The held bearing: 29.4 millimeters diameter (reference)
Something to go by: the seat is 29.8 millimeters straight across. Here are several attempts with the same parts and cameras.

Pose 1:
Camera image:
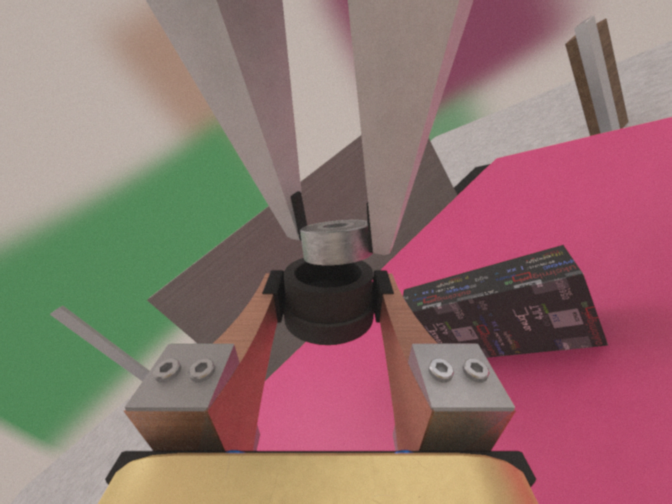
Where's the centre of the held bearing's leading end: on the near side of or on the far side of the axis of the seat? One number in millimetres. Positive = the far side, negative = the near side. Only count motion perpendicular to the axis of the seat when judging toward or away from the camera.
-2
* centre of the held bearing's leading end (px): (338, 254)
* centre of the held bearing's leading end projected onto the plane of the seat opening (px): (338, 272)
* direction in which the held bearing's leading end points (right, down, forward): [0.10, 0.96, 0.25]

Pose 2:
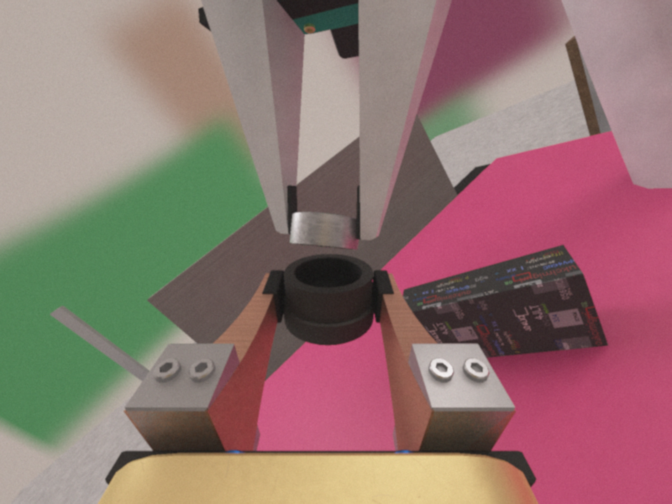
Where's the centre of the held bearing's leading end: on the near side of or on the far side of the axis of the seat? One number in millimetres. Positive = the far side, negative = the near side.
1
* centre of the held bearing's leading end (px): (323, 246)
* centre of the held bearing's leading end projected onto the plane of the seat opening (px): (324, 269)
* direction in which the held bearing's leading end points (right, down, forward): [-0.10, 1.00, -0.01]
